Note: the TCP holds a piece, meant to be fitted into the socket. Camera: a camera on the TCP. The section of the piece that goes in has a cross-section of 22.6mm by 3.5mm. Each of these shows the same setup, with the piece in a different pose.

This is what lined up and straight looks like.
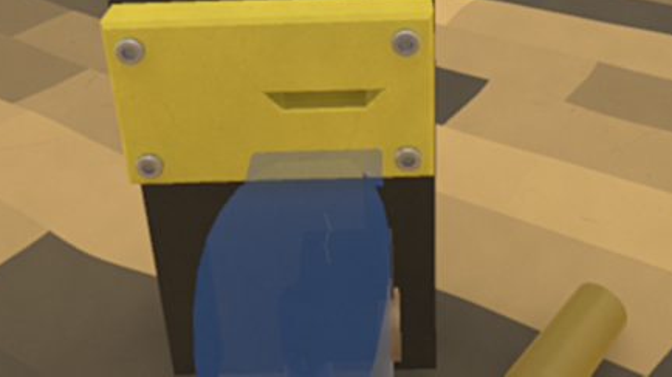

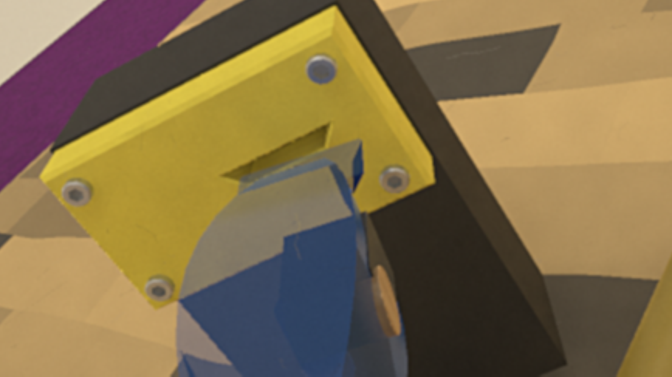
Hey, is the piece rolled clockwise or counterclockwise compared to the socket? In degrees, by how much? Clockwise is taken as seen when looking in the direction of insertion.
10 degrees clockwise

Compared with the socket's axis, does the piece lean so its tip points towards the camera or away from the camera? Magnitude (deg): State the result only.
2 degrees away

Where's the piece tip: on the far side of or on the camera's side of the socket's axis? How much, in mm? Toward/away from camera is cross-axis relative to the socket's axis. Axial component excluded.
3 mm to the camera's side

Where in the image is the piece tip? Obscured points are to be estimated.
[304, 164]

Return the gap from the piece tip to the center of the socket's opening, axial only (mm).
5

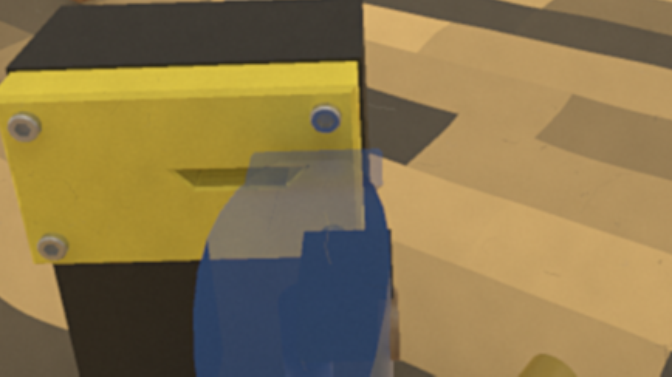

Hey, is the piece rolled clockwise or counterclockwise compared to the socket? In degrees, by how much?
0 degrees

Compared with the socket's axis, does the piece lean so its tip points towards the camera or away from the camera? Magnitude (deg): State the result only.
0 degrees

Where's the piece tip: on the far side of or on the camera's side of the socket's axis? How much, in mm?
9 mm to the camera's side

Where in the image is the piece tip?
[317, 158]

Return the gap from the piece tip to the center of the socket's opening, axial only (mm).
3

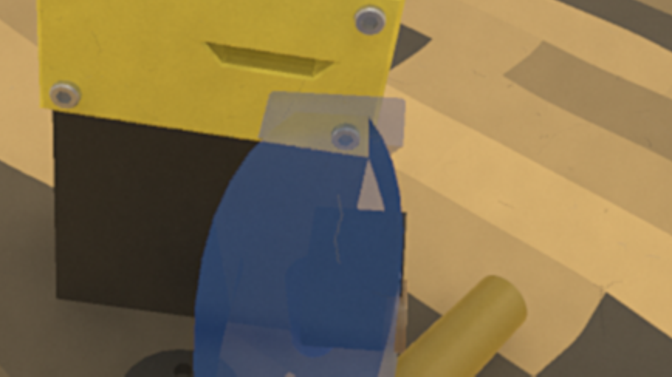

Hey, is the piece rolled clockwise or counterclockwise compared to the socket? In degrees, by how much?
10 degrees counterclockwise

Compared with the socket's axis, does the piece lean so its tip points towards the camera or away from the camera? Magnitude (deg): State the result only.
8 degrees towards

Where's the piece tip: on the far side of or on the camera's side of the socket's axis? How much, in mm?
3 mm to the camera's side

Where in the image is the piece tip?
[338, 101]

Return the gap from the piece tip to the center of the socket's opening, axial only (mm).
12

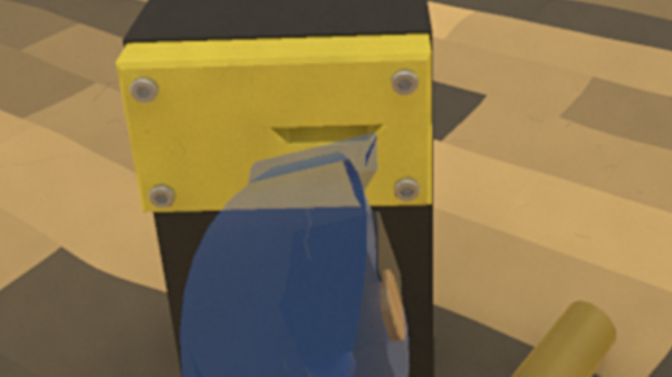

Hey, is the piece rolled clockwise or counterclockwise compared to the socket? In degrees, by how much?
14 degrees counterclockwise

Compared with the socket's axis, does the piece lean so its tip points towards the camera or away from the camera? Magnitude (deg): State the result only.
0 degrees

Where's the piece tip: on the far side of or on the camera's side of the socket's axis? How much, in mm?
12 mm to the camera's side

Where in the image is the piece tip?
[317, 155]

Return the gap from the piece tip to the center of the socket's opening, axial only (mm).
25
